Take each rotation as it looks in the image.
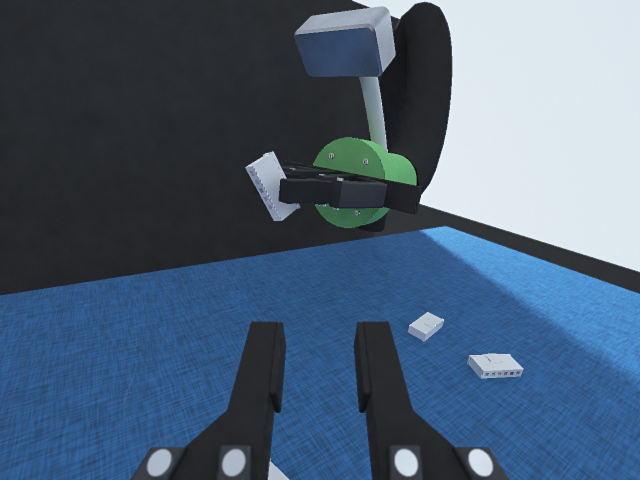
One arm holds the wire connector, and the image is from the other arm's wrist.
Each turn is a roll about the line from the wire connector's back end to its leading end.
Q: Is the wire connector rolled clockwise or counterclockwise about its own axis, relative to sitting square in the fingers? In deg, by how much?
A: 18 deg counterclockwise
